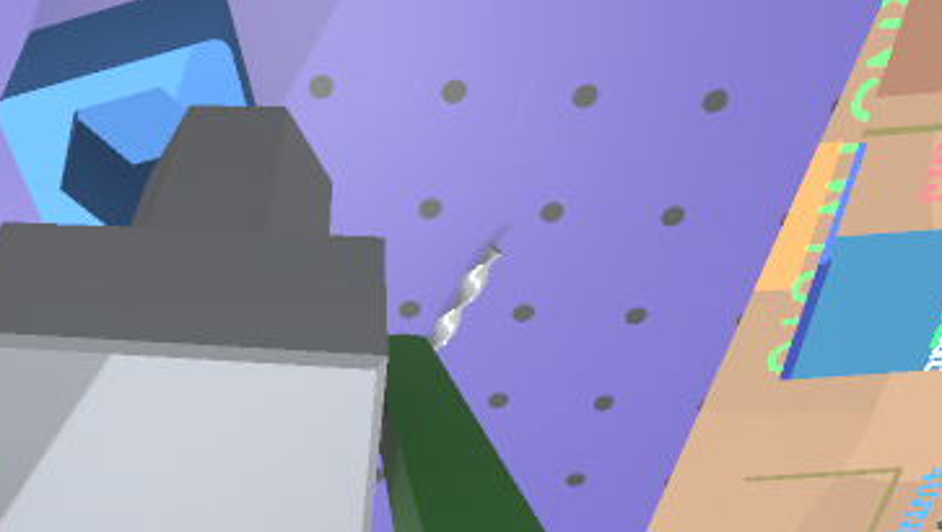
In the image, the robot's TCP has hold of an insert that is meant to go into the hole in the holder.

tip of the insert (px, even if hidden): (239, 177)
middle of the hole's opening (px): (141, 167)
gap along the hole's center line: 11.0 mm
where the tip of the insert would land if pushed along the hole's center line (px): (237, 150)
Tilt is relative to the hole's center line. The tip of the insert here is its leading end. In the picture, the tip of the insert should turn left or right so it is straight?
left
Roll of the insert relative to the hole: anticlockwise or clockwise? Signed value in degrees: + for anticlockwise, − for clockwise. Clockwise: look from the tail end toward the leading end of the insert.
-14
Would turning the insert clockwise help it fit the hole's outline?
No.
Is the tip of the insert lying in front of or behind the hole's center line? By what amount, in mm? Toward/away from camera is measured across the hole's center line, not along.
3.5 mm in front
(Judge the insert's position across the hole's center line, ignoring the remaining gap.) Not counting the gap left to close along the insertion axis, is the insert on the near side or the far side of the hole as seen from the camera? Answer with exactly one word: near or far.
near
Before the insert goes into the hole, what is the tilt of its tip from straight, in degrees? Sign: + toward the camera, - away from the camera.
+3°
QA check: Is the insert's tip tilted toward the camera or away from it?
The tip is tilted 3° toward the camera.
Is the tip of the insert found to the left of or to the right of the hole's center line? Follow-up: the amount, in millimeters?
17.5 mm right
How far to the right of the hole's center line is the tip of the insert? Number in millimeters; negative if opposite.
17.5
